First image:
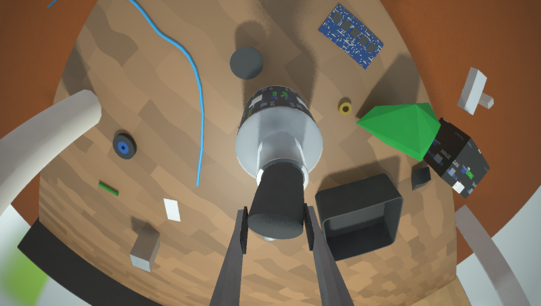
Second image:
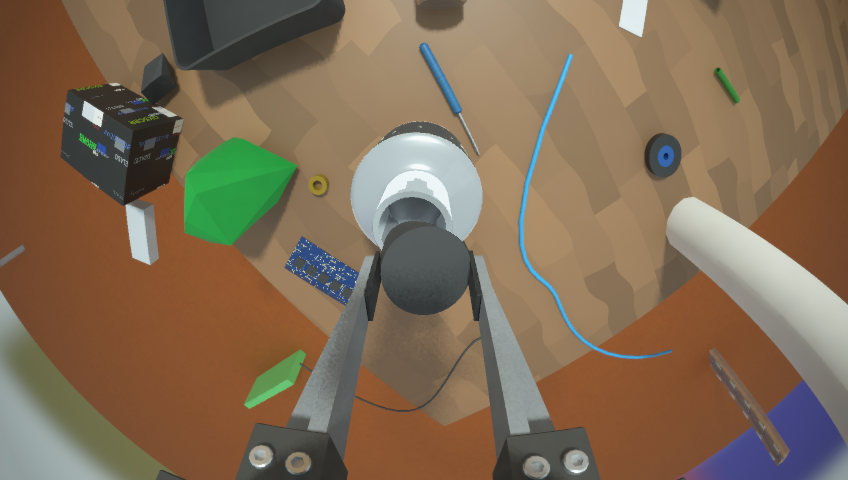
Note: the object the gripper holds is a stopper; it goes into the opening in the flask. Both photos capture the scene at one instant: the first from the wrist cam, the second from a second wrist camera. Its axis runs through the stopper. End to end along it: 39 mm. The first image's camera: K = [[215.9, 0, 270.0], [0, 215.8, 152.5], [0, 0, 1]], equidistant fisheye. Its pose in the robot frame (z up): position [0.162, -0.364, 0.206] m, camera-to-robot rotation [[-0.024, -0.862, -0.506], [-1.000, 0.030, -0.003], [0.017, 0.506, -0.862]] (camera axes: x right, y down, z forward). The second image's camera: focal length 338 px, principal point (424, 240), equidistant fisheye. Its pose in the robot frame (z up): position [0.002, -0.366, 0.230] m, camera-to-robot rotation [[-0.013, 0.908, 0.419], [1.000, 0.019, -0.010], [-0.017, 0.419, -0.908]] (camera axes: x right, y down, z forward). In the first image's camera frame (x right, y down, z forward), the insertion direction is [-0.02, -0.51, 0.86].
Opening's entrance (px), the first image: (282, 180)
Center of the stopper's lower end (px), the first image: (283, 176)
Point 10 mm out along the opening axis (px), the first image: (283, 189)
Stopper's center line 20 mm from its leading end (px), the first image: (279, 201)
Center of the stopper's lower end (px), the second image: (411, 249)
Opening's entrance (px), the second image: (412, 229)
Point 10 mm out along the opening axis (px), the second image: (411, 238)
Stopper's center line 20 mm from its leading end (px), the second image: (418, 259)
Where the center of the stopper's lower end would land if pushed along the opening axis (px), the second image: (412, 244)
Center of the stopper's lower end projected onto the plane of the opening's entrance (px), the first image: (282, 171)
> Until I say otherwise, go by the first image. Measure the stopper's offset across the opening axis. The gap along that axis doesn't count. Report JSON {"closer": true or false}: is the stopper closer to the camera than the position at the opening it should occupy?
{"closer": true}
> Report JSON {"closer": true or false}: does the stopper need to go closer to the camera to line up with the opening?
{"closer": false}
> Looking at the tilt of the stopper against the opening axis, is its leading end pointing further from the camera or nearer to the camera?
Nearer
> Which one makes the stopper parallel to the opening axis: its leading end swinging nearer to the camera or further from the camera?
Further
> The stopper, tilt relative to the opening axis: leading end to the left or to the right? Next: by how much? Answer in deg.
12° right
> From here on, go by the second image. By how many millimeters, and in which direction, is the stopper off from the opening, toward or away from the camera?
7.6 mm away from the camera
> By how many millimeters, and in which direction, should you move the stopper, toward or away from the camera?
7.6 mm toward the camera
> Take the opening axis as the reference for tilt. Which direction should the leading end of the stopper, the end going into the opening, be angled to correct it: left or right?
right
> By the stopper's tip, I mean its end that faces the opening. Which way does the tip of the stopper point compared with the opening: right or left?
Left
